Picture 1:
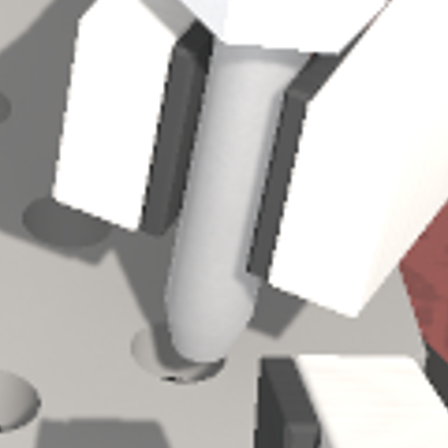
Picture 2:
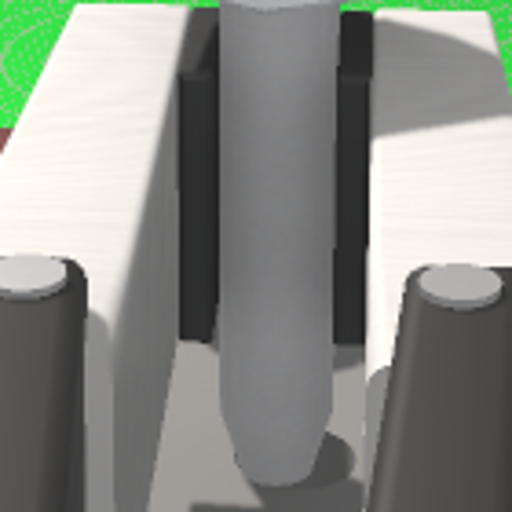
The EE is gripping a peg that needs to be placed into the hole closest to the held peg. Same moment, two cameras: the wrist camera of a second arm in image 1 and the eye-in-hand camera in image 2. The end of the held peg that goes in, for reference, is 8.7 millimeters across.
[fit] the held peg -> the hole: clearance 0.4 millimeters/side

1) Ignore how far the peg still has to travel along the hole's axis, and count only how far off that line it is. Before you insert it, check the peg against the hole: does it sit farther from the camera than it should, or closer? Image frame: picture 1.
Farther
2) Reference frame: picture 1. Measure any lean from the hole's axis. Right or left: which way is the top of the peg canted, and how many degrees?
Right, 1.7 degrees
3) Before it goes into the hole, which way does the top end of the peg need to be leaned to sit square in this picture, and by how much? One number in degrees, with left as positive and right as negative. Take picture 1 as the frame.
1.7°
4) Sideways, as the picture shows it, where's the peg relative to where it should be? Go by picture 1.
Too far right
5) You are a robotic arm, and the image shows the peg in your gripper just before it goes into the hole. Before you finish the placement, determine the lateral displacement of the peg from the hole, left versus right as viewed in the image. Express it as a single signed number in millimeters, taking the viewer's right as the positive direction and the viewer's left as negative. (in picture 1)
+2.0 mm
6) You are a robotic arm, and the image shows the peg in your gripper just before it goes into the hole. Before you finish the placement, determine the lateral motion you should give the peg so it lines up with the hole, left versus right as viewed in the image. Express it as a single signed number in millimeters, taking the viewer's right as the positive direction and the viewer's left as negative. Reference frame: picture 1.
-2.0 mm
